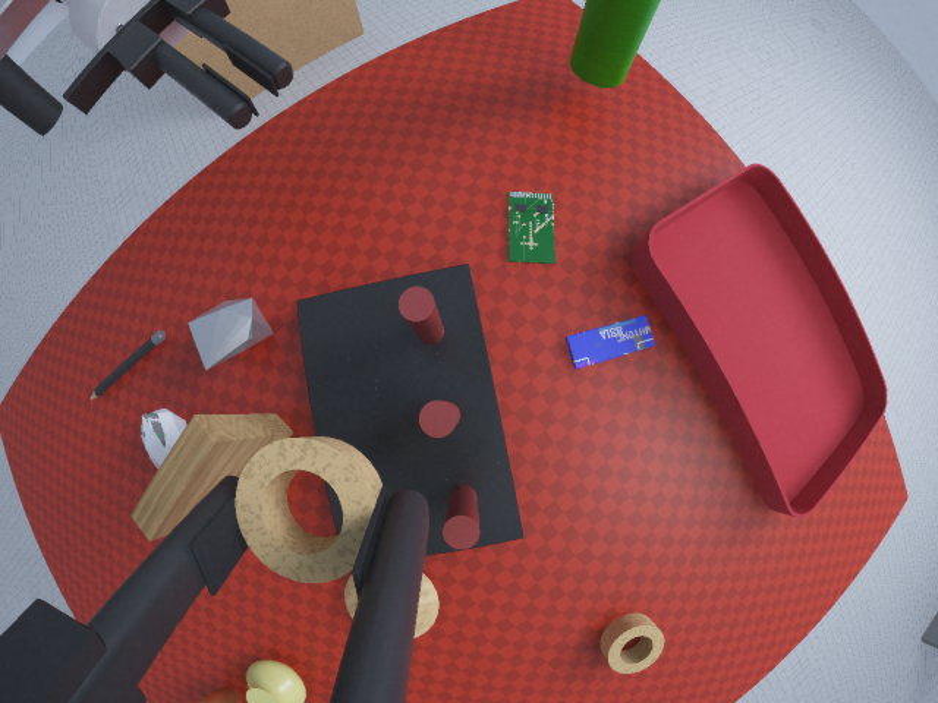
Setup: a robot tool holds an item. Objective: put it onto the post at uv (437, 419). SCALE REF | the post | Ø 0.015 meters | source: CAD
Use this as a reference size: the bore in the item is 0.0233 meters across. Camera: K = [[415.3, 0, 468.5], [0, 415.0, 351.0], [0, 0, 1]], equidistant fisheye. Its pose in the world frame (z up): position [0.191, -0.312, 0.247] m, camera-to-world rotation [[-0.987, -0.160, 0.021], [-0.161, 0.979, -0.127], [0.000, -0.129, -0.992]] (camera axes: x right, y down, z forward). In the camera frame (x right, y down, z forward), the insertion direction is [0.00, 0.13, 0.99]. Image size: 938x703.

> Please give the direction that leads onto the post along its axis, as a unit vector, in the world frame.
[0.00, 0.00, -1.00]
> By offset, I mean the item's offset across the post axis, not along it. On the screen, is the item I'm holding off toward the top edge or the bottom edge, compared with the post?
bottom
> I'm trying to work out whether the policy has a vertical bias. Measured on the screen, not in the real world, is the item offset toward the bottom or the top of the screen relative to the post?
Bottom
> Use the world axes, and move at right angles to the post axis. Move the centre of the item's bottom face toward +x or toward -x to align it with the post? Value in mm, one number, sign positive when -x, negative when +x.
27.8
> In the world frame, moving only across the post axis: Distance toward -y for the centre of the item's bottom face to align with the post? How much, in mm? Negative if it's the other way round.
29.4
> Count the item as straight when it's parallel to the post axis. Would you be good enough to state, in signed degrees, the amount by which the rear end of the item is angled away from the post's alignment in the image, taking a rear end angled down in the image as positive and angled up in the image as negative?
-3°
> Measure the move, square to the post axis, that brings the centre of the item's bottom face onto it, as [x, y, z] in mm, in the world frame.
[-27.8, -29.4, 0.0]
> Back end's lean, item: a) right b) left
a
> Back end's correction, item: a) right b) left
b
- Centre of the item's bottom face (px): [322, 500]
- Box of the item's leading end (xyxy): [263, 436, 385, 562]
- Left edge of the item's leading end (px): [263, 495]
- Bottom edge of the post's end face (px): [437, 437]
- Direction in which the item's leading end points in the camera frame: [-0.05, 0.18, 0.98]
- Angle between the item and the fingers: 23 degrees
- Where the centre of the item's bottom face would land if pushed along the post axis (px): [359, 477]
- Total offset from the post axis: 40.5 mm
